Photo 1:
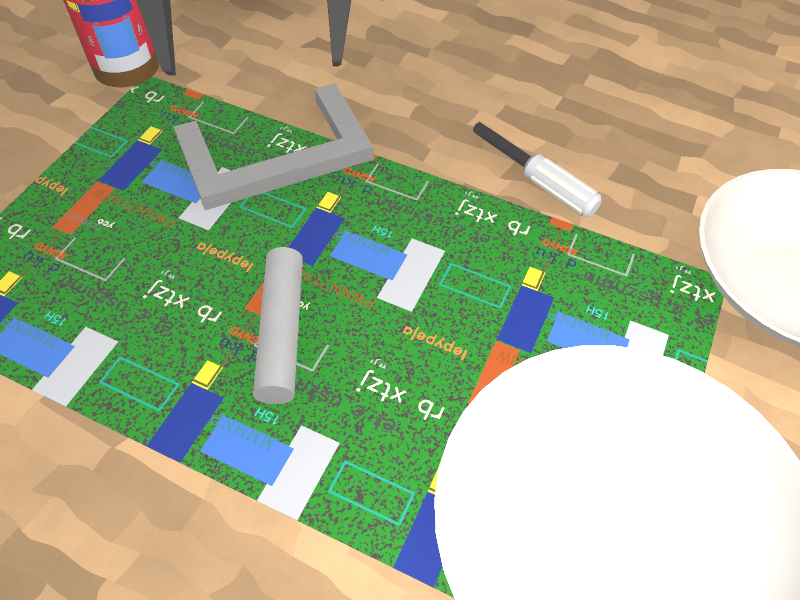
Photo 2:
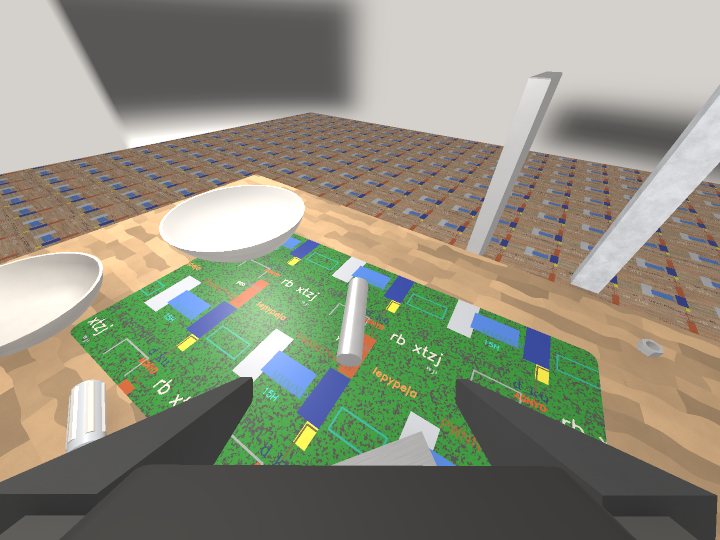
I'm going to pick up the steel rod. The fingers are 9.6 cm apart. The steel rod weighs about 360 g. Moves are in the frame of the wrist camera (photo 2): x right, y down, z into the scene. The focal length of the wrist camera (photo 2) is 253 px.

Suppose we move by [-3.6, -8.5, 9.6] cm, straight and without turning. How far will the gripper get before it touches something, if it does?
All the way

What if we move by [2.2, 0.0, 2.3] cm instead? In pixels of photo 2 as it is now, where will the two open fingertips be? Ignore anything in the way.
[309, 369] and [478, 371]

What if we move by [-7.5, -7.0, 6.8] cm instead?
[190, 251] and [320, 253]

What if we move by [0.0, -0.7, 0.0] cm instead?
[252, 374] and [455, 376]

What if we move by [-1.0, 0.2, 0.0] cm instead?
[231, 393] and [434, 395]

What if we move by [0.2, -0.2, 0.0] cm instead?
[256, 385] and [458, 386]

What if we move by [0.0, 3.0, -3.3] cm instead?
[212, 521] and [491, 521]

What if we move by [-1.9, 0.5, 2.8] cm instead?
[241, 374] and [405, 375]

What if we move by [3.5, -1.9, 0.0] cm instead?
[326, 348] and [528, 350]
